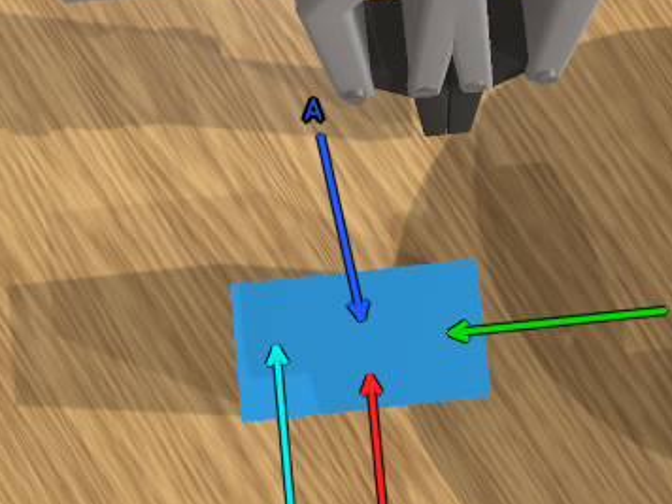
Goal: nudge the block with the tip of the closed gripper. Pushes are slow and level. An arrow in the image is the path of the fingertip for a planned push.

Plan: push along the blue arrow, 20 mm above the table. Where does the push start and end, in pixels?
From (320, 136) to (361, 318)

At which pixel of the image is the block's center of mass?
(367, 344)

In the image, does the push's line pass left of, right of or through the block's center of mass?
Through it

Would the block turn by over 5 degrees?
No
